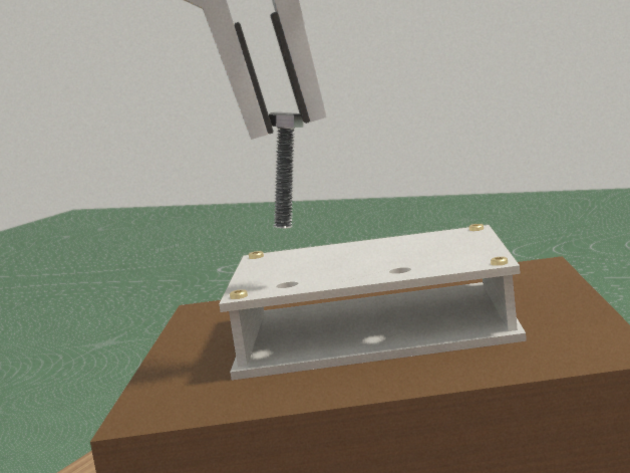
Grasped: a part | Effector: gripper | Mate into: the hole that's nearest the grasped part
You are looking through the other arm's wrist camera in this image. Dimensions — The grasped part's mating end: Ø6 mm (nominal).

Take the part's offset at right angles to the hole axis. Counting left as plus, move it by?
1 mm

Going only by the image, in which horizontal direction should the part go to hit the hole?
Leftward

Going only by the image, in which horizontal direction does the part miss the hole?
Rightward

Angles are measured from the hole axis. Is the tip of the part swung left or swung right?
It's swung left.

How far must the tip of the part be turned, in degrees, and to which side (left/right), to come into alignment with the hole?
10 degrees, right
